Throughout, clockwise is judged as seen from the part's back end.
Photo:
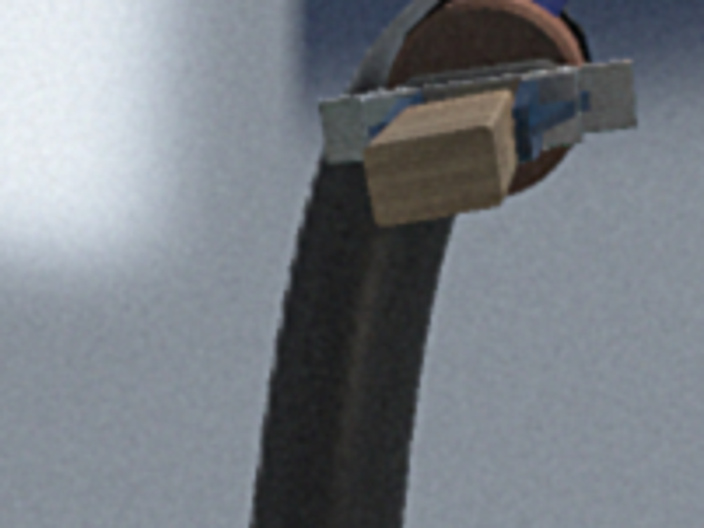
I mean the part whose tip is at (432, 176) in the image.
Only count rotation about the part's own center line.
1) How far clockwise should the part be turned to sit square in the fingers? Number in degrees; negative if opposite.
-3
